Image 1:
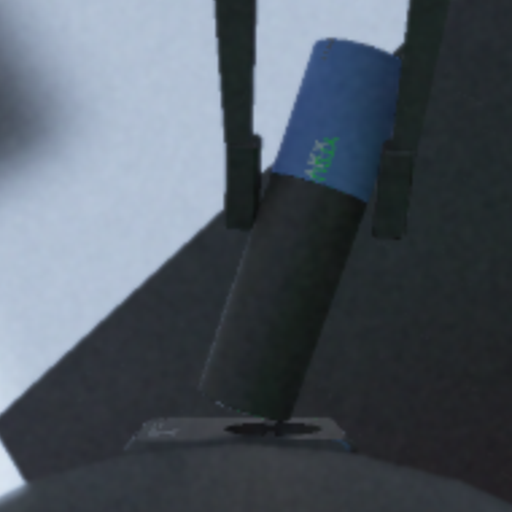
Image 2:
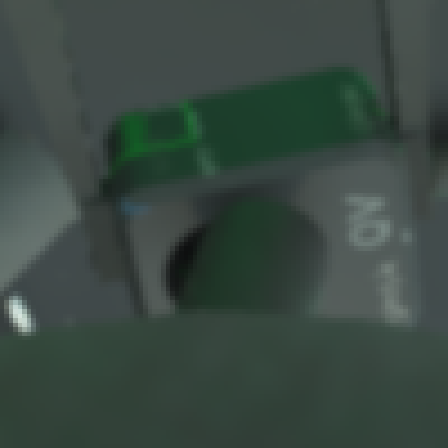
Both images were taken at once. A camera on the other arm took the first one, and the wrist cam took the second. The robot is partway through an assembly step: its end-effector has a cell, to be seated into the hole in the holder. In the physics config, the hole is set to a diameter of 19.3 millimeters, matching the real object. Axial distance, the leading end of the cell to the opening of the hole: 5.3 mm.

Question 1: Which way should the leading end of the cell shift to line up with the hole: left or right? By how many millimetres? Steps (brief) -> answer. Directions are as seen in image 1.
Tip at (243, 405), hole at (272, 428)
Gap along the axis ≈ 5.3 mm
Pushed straight in, it lands at (243, 433)
Its miss has a component of 29.4 px left
Scale that way ≈ 5.2 px/mm
Offset = 29.4 / 5.2 = 5.7 mm
=> 5.7 mm right
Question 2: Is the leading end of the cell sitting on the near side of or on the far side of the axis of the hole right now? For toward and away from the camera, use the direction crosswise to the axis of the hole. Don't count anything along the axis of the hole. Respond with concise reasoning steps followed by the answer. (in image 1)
Image 1: tip at (243, 405), hole at (272, 428)
Image 2: tip at (266, 251), hole at (228, 272)
Let g be the gap along the axis, d the offset away from image 1's camera, and s the offset to the right in image 1
s ≈ -5.7 mm
In image 1 it looks 4.3 mm out along the axis: 0.99 g + 0.14 d = 4.3
In image 2 it looks -1.8 mm out along the axis: 0.58 g + 0.82 d - 0.04 s = -1.8
Solving: g = 5.2 mm, d = -6.2 mm
=> Near side
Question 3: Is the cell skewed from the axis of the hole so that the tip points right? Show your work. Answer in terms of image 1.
Tip at (243, 405)
50 mm back along its center line: (334, 143)
If it were straight, that would be at (241, 131)
The difference has a component of 93.1 px right
At about 5.62 px/mm, that's 93.1 / 5.62 = 16.6 mm
Its rear end leans asin(16.6 / 50) = 19° that way, so its tip points left
=> No
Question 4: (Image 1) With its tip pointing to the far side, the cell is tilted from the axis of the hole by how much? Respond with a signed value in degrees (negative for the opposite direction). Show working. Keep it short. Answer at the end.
If it were straight, the cell would be seen about 83° from end-on
It's seen about 82° from end-on
Its rear end leans 83 - 82 = 1° to the near side, so its tip points to the far side
=> 1
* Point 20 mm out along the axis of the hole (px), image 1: (272, 326)
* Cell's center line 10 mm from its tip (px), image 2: (253, 291)
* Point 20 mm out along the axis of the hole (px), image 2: (247, 354)
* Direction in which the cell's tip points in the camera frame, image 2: [0.30, -0.57, 0.76]
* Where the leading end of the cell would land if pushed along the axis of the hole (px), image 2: (261, 231)
